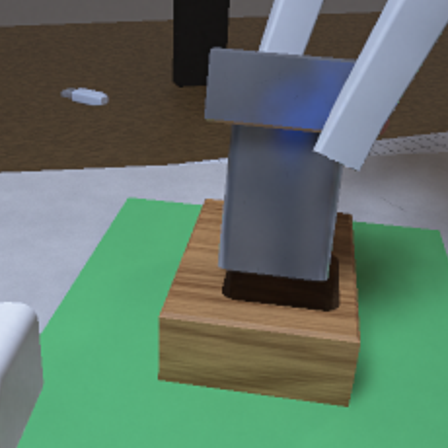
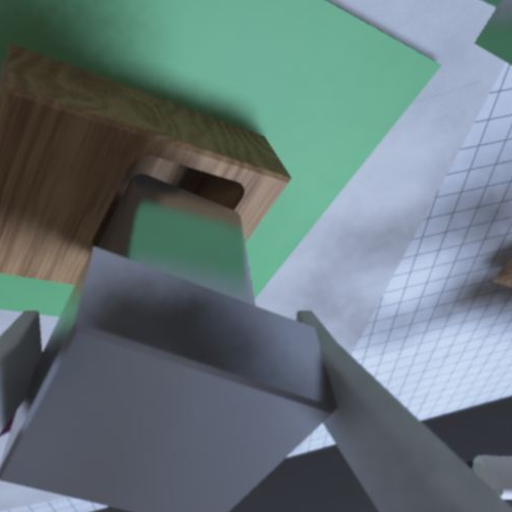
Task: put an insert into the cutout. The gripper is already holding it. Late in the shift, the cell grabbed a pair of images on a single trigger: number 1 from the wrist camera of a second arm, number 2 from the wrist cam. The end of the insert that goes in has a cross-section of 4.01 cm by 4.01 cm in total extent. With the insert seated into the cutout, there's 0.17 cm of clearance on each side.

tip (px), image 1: (273, 262)
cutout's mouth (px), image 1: (282, 274)
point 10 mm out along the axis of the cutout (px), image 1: (285, 252)
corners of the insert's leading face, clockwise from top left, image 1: (228, 244), (321, 255), (325, 283), (218, 269)
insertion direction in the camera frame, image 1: [-0.04, 0.88, 0.48]
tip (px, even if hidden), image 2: (166, 236)
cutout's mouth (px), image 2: (168, 218)
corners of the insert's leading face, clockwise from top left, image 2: (136, 171), (242, 215), (192, 292), (94, 256)
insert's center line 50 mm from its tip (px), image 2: (160, 351)
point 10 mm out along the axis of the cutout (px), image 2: (174, 237)
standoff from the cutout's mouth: 5.2 mm
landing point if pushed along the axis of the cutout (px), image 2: (163, 226)
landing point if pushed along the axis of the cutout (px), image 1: (272, 273)

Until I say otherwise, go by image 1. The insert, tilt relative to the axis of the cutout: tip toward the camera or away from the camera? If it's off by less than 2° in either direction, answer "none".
toward

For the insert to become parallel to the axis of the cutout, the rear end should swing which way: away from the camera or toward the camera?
toward

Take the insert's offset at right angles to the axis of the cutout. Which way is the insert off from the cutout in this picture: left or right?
left

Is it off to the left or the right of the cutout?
left

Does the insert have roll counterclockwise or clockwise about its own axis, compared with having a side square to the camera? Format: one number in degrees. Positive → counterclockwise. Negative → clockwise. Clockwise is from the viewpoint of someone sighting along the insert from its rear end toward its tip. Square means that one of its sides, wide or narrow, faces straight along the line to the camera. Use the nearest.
-0.2

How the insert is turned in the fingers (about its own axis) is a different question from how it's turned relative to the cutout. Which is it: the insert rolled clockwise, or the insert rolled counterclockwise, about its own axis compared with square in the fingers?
clockwise

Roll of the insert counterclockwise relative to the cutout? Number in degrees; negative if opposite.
+0.8

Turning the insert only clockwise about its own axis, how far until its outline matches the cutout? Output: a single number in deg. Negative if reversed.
+0.8

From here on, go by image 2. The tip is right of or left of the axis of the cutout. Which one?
left

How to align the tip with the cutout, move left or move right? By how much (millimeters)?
right, 2.4 mm
